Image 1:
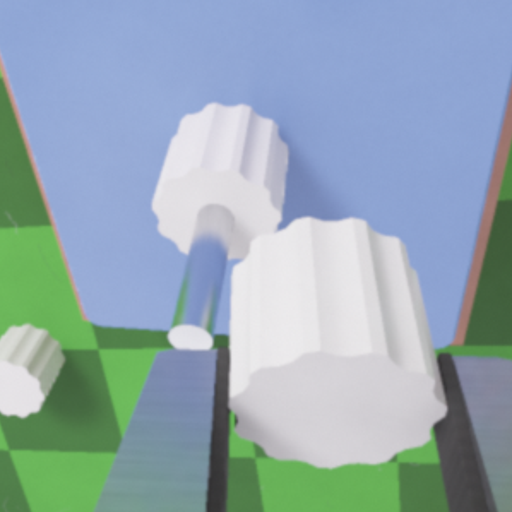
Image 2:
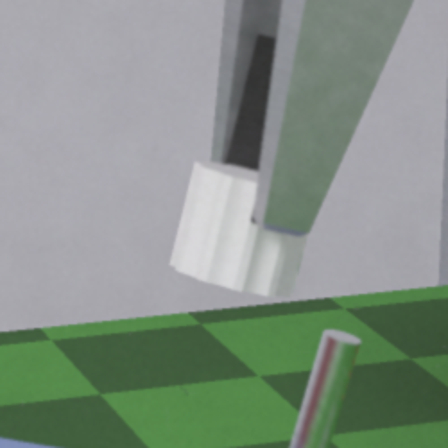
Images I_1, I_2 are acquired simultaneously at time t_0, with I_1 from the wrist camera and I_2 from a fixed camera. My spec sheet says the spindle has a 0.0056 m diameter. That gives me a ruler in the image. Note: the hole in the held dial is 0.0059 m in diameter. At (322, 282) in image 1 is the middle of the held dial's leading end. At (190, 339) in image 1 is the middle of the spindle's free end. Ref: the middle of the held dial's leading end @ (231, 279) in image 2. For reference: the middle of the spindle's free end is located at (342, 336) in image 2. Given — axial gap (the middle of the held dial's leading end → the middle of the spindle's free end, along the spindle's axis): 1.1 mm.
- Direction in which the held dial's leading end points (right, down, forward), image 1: [0.08, -0.67, 0.74]
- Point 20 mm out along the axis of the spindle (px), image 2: (380, 207)

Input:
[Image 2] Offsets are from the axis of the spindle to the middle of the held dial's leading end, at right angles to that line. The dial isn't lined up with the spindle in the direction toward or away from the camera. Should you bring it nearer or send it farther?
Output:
Nearer

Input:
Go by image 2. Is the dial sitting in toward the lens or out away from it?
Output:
out
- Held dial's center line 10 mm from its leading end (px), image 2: (247, 216)
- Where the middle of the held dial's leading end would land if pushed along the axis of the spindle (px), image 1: (322, 274)

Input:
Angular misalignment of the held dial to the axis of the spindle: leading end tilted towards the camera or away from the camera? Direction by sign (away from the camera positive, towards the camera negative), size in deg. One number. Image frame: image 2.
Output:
-5

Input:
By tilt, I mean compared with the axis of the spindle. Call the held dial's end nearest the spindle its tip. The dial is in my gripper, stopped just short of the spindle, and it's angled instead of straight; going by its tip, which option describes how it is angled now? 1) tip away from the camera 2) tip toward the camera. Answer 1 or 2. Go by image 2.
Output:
2
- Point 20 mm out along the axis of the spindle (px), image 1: (158, 492)
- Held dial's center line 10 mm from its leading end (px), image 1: (329, 359)
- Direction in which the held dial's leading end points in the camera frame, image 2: [-0.23, 0.96, 0.13]

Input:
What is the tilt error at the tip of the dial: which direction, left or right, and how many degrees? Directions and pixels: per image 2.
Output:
Right, 2°

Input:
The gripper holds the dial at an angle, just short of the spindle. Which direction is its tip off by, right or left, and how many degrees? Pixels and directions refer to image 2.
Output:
Right, 2 degrees
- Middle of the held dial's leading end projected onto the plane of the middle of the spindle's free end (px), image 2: (229, 286)

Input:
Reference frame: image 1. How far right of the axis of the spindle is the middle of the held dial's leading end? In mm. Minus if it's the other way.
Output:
14.1

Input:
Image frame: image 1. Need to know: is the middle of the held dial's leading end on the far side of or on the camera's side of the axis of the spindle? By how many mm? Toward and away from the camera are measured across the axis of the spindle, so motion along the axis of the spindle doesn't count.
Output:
15.1 mm to the camera's side

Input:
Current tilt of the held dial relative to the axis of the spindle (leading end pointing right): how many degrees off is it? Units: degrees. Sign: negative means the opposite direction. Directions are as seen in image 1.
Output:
-6
